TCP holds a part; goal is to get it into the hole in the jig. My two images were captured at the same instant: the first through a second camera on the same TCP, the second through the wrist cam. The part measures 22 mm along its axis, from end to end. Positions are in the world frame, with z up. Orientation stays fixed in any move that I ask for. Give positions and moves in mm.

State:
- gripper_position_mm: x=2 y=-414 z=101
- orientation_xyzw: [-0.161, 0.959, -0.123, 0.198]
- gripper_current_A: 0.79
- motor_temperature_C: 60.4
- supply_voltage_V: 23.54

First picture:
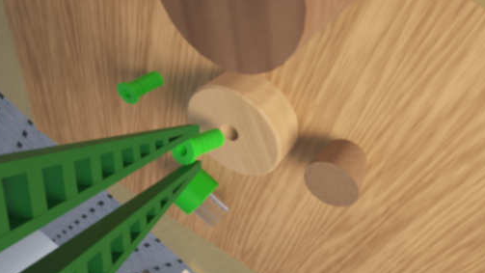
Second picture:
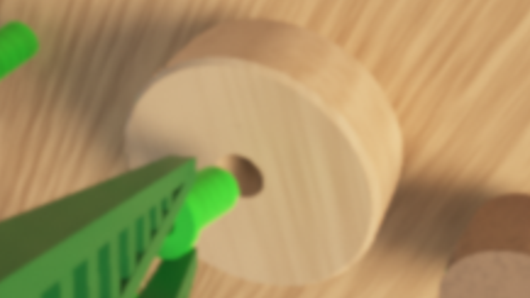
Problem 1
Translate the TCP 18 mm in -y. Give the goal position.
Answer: x=2 y=-432 z=101

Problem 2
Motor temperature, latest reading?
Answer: 60.4 C
